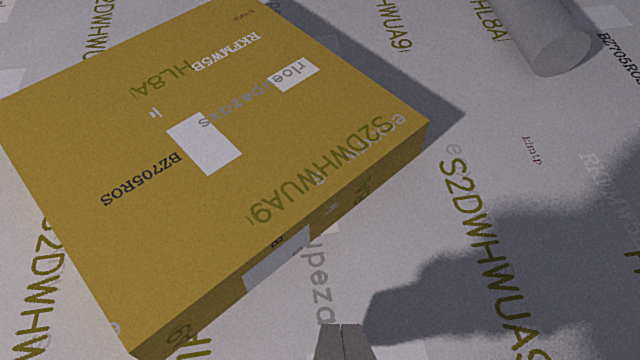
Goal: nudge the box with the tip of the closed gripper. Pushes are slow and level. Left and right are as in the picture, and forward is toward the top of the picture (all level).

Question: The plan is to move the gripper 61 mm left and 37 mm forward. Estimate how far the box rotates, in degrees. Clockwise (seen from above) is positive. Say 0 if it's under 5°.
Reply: 18
